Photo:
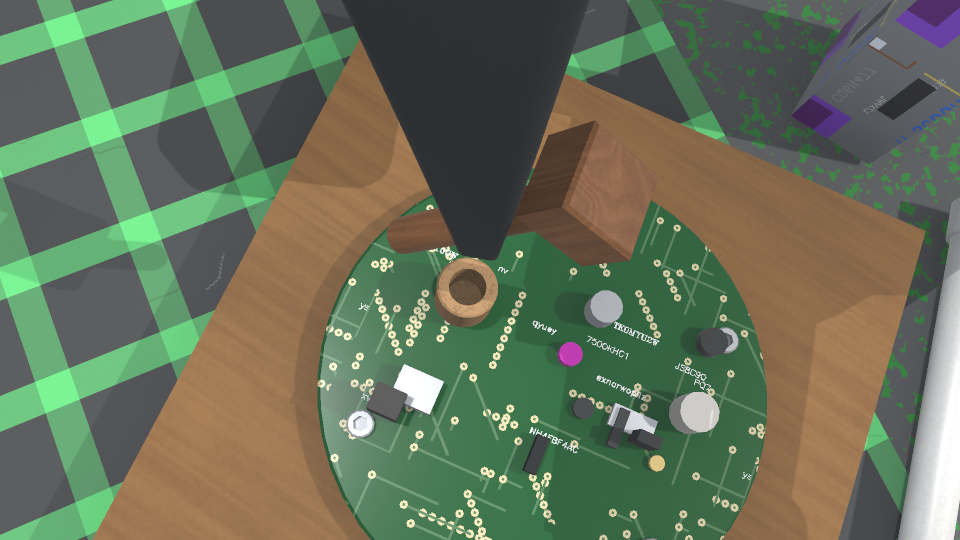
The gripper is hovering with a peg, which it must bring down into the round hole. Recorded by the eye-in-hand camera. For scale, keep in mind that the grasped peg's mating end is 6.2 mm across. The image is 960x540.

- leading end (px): (403, 235)
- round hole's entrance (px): (467, 286)
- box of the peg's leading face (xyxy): [386, 216, 419, 254]
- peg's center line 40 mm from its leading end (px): (567, 200)
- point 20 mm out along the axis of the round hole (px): (477, 259)
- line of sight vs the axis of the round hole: 14 degrees
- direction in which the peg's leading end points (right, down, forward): [-0.59, 0.07, 0.80]
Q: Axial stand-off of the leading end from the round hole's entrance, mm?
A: Hard to tell when looking along the axis: probably 14 to 30 mm. A side view would help.
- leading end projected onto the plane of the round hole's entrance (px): (402, 265)
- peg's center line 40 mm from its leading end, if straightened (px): (404, 138)
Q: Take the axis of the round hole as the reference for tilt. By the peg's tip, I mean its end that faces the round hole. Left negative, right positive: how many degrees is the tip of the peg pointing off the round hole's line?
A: -31°
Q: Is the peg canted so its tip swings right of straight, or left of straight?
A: Left
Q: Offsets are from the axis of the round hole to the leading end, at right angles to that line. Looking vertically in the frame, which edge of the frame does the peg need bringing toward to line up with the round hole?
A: The bottom edge
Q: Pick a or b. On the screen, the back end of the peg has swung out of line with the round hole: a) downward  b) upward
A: a
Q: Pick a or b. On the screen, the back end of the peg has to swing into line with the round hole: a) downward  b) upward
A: b
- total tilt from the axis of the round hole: 32 degrees
